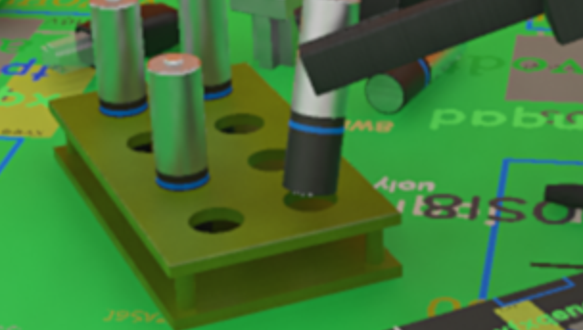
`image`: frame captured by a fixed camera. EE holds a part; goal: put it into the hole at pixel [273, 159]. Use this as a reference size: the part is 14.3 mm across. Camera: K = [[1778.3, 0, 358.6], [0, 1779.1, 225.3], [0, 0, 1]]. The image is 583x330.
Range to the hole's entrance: 49.4 cm

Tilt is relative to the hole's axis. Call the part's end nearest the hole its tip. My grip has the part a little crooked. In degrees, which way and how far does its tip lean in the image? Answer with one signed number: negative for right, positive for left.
9°
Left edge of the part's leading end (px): (281, 186)
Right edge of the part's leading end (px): (336, 192)
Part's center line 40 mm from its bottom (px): (327, 35)

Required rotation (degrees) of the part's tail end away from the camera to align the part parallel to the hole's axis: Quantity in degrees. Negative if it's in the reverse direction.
-14

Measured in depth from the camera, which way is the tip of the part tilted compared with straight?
Toward the camera

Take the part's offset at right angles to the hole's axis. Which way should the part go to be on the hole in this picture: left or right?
left

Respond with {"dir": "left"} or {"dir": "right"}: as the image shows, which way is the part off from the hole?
{"dir": "right"}

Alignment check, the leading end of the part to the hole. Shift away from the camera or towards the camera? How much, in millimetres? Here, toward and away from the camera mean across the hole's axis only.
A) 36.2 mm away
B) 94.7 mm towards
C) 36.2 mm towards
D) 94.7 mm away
A

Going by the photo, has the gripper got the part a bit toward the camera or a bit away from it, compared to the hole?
A bit toward the camera, 36.2 mm.
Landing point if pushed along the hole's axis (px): (310, 219)
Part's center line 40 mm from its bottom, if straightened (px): (303, 44)
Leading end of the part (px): (309, 189)
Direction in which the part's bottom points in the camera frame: [-0.12, 0.96, 0.24]
